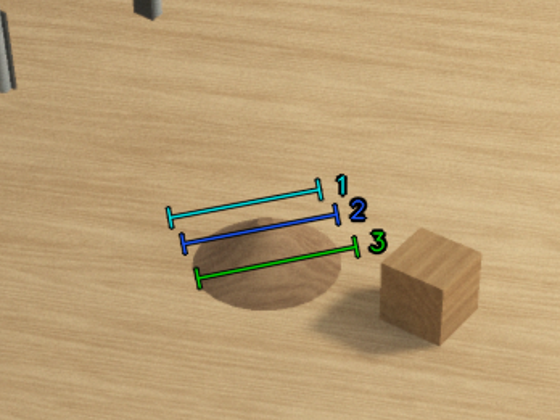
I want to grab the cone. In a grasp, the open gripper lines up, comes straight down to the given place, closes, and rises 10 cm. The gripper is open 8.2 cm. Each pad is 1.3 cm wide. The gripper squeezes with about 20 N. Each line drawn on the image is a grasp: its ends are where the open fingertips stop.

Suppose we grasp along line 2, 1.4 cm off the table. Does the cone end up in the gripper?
No.
